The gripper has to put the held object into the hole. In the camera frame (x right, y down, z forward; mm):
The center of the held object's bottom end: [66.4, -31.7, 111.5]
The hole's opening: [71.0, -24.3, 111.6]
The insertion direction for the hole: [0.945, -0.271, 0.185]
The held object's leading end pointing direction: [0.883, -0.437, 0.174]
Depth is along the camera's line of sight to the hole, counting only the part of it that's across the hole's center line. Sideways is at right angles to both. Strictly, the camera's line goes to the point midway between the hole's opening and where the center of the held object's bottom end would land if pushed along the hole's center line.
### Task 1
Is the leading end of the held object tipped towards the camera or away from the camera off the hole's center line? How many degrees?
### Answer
0°
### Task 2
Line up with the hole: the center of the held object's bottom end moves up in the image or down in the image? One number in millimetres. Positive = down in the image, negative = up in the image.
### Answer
+8.4
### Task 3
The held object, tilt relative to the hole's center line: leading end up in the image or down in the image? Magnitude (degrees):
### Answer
Up, 10°
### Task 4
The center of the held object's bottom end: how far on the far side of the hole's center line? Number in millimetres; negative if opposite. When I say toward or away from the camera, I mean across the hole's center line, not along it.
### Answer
+1.0
